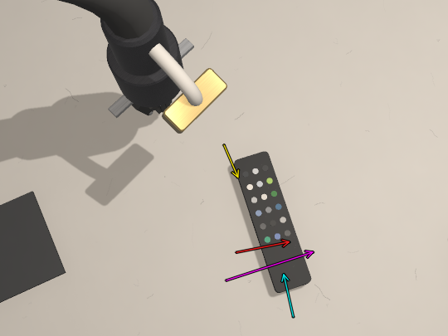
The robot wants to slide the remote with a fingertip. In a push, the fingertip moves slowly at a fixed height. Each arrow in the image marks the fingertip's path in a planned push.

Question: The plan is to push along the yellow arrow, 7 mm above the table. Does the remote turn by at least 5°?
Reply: No.
